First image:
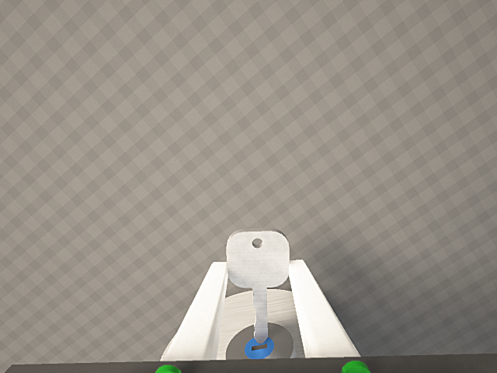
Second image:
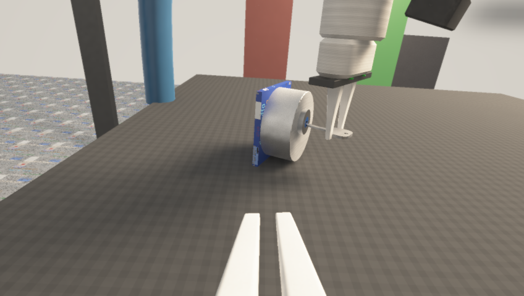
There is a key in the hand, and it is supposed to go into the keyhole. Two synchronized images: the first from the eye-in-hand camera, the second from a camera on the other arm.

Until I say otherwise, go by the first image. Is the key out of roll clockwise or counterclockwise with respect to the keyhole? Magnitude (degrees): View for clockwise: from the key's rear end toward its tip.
0°

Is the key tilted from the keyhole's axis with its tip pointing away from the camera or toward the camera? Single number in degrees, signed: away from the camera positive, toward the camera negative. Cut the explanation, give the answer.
2

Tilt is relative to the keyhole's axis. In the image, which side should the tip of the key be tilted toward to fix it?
Right

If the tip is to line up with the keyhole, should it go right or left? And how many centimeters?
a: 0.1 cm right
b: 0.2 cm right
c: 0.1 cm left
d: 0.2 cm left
c

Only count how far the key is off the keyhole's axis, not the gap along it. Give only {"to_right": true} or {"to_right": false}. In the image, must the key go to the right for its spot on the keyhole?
{"to_right": false}

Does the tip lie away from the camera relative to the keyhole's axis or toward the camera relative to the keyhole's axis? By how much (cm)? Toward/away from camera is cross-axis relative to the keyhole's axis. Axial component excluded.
Away, 0.2 cm

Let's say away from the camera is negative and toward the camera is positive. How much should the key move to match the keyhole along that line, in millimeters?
+2 mm

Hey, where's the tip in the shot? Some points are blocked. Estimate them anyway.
(260, 341)

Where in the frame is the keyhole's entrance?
(259, 347)

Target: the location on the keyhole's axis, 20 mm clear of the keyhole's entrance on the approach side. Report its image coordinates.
(248, 305)

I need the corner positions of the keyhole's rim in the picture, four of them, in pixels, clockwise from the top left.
(251, 346), (267, 343), (267, 348), (251, 350)

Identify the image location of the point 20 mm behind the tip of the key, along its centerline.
(259, 299)

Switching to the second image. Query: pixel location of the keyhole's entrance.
(306, 122)

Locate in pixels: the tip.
(306, 124)

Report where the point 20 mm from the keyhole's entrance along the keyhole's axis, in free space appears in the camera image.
(324, 125)

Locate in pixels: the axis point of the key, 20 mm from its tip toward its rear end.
(323, 129)

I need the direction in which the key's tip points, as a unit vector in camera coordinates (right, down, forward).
[-0.80, -0.28, 0.53]

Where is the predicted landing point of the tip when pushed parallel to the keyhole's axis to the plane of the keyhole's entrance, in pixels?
(306, 124)

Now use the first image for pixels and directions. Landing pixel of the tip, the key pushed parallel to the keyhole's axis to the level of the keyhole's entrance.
(260, 342)
